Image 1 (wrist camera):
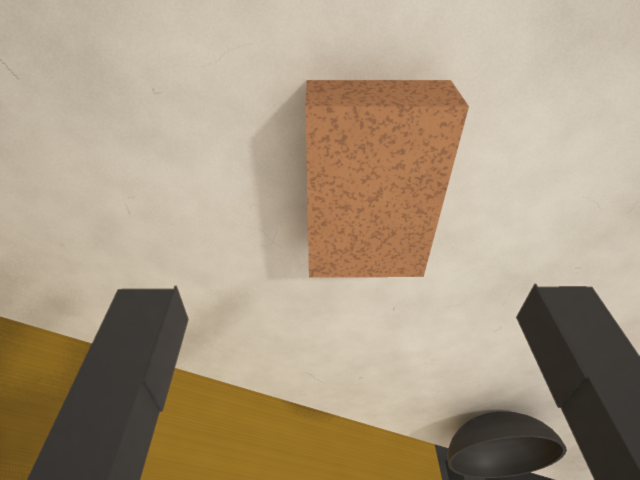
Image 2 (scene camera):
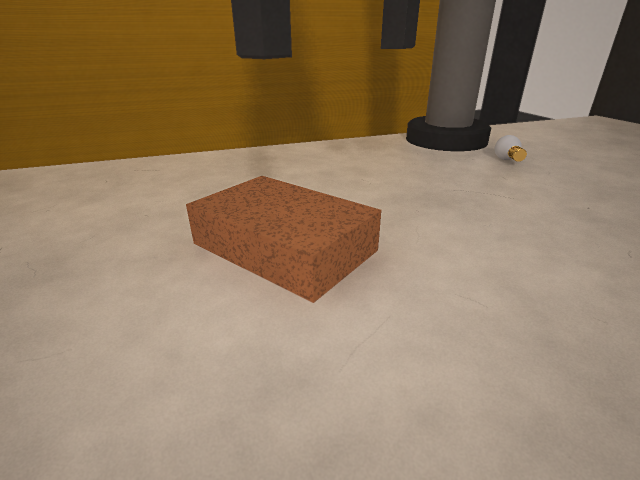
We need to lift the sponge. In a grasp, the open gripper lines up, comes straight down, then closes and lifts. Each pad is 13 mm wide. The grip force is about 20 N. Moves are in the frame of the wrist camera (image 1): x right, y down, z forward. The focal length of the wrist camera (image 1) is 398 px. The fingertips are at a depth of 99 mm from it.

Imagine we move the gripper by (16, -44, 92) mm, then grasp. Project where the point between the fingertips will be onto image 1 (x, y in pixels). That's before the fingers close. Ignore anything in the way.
(371, 180)

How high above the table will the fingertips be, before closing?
4 mm

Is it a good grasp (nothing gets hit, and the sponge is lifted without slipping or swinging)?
Yes
